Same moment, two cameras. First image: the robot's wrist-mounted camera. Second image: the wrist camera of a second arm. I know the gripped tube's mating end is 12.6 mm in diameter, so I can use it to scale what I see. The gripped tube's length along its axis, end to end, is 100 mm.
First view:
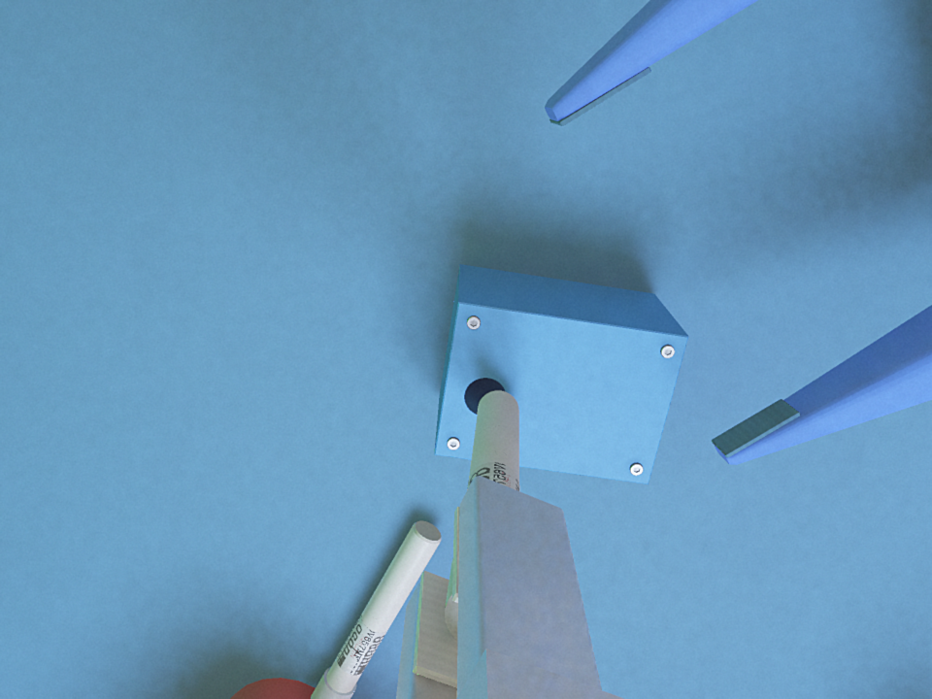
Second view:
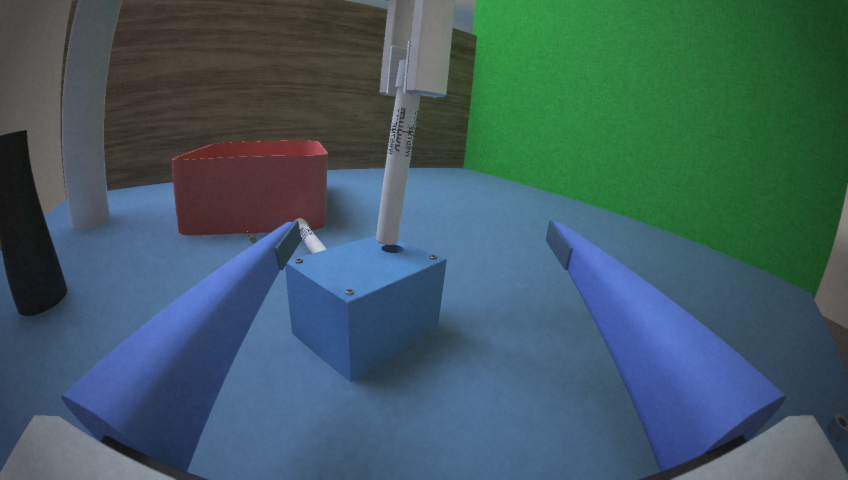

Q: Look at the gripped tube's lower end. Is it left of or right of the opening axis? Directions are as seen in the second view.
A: left
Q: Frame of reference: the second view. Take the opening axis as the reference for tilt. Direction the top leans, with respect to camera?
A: Away from the camera.
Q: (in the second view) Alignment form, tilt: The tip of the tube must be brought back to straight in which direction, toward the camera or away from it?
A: The tip must be brought back 2° away from the camera.
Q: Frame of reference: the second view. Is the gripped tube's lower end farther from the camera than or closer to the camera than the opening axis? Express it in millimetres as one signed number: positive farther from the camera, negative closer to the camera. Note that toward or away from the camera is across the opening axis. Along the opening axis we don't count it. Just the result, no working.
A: -2
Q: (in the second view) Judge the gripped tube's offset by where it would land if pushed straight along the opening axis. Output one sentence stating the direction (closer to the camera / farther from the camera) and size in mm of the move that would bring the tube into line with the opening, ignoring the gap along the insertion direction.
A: Move it 2 mm farther from the camera.
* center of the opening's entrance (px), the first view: (485, 397)
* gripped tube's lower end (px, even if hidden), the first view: (498, 408)
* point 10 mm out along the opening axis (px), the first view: (485, 410)
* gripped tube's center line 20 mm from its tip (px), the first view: (496, 435)
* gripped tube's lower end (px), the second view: (386, 241)
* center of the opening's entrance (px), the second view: (392, 248)
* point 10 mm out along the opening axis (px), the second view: (393, 232)
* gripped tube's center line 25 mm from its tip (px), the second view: (392, 198)
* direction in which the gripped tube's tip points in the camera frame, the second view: [-0.16, 0.94, 0.30]
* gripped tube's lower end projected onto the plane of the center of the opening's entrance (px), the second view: (386, 249)
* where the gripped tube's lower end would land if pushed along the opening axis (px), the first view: (497, 401)
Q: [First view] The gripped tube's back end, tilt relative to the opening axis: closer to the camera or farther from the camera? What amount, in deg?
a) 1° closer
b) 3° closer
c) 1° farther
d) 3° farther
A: b
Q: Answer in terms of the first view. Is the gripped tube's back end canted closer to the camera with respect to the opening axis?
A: yes
